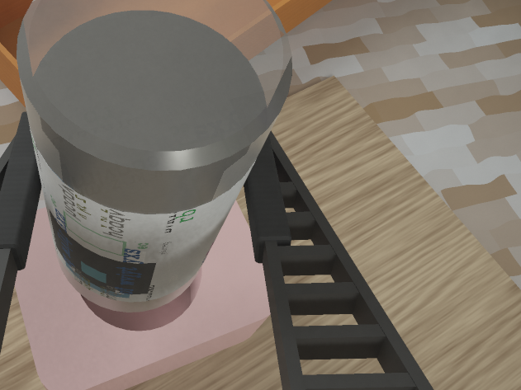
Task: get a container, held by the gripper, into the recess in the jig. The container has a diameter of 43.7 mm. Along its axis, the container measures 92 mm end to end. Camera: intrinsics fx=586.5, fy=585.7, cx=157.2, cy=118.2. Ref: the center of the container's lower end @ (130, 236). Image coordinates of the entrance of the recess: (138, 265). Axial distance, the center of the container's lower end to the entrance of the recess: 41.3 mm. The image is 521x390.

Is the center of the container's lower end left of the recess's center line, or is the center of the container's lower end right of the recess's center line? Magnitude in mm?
Left, 3.4 mm
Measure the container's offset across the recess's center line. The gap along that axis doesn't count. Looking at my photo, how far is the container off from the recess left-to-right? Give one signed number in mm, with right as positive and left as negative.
-3.4 mm
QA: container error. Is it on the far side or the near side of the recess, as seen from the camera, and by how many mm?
Near side, 5.6 mm
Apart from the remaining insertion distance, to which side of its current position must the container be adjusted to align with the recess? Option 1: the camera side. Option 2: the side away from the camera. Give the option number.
2
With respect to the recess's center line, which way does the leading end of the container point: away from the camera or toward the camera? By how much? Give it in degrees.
Away, 2°
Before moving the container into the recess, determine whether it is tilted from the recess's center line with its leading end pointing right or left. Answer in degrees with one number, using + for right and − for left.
-1
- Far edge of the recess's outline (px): (144, 206)
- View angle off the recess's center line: 18°
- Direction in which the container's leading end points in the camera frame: [-0.08, 0.51, 0.86]
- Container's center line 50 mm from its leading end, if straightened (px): (137, 153)
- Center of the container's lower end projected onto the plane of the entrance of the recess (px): (127, 279)
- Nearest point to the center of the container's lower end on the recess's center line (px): (144, 219)
